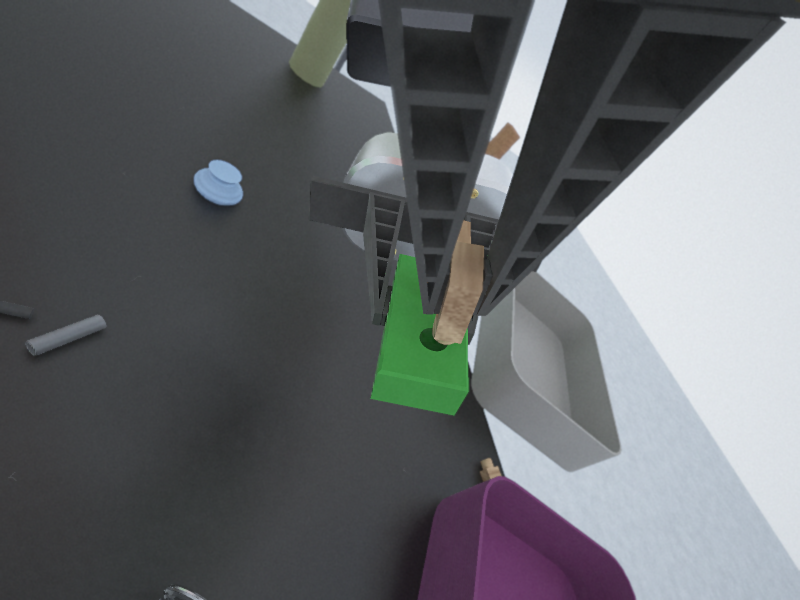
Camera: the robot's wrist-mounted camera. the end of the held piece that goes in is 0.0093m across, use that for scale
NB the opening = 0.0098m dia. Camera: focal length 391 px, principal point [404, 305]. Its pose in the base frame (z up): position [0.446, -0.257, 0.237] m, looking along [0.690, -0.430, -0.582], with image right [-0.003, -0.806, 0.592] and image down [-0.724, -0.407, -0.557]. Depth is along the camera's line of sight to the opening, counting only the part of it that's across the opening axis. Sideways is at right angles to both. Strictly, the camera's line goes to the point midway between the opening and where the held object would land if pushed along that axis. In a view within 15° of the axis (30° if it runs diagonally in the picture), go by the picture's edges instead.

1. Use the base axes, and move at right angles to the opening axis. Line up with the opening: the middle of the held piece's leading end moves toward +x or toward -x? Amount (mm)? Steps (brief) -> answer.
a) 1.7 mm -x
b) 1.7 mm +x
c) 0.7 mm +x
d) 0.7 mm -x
Move to the right ≈ -2.7 mm, along [-0.36, -0.85, 0.40]
Move further from the camera ≈ -2.9 mm, along [0.93, -0.33, 0.15]
x: -2.7 × -0.36 + -2.9 × 0.93 = -1.7 mm
So: a

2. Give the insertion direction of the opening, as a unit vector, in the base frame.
[0.00, -0.42, -0.91]

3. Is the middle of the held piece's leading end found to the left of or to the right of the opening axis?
right

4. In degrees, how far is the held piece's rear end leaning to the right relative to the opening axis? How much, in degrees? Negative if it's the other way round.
-3

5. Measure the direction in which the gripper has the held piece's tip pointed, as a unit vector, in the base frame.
[0.14, -0.52, -0.84]

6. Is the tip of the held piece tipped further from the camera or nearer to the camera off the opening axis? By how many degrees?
further, 10°

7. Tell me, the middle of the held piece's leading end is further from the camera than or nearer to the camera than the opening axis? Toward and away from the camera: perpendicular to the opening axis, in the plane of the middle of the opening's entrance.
further

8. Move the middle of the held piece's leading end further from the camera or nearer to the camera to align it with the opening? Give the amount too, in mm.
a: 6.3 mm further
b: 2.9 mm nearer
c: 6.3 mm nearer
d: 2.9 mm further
b

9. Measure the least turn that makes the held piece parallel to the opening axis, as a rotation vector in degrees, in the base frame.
[7, 8, -4]

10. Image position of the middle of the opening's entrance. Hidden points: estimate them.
[433, 339]

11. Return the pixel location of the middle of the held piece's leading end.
[445, 333]

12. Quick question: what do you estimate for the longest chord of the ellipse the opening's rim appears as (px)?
30 px

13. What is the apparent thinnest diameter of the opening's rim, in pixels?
22 px

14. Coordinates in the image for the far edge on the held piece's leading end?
[449, 322]

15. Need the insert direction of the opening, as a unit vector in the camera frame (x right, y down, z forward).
[-0.20, 0.68, 0.71]

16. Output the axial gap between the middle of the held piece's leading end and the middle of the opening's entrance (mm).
1.9 mm

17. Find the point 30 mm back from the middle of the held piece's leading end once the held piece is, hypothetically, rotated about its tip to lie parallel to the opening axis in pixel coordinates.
[474, 265]

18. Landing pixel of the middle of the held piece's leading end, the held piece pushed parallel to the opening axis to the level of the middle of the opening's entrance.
[444, 336]

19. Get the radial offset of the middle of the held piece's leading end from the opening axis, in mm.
4.0 mm
